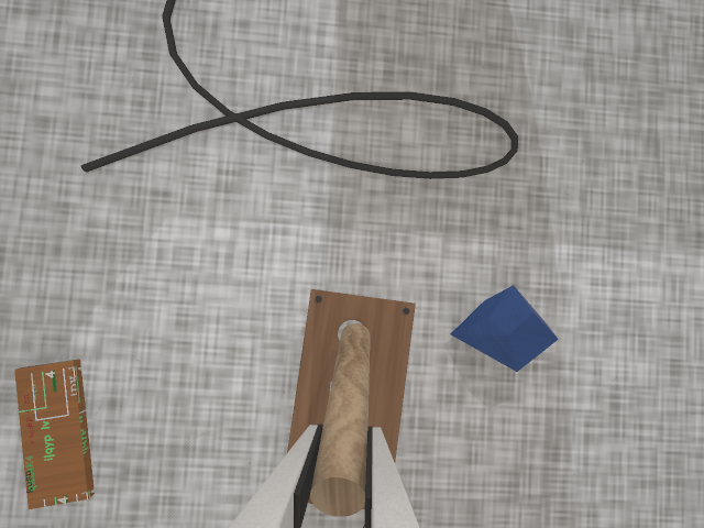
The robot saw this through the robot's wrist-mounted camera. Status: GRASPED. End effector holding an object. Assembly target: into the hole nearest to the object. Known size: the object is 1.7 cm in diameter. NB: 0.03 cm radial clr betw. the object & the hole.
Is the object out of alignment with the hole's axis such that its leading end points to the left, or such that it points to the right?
Right
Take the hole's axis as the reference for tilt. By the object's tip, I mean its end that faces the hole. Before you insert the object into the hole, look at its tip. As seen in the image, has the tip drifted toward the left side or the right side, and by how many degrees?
The right side, 6 degrees
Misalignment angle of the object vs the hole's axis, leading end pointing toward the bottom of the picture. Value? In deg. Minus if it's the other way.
-22
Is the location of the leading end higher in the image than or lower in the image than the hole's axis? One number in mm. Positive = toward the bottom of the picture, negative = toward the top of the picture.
-0.7
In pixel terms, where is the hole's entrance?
(352, 334)
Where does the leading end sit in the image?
(355, 336)
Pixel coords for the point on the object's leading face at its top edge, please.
(355, 323)
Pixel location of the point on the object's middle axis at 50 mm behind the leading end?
(348, 398)
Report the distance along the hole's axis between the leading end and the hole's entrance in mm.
Unclear from nearly end-on: roughly 2 to 22 mm. A side view would settle it.
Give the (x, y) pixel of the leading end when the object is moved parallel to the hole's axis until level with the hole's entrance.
(354, 333)
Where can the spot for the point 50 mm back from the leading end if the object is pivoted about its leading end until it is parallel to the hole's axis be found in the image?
(360, 355)
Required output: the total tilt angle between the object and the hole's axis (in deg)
23°
